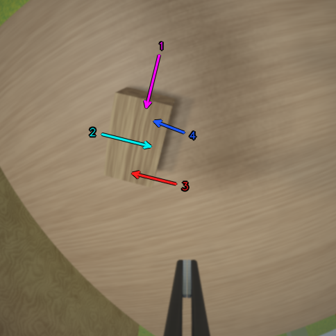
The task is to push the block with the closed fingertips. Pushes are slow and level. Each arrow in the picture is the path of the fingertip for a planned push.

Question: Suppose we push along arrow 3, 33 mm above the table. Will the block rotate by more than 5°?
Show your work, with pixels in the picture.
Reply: The push goes from (175, 183) to (133, 173).
In the picture, it goes mostly left.
The center of mass is at (138, 136).
The push's line passes below the center of mass.
Pushing left, below the center of mass, turns it clockwise.
Answer: Yes
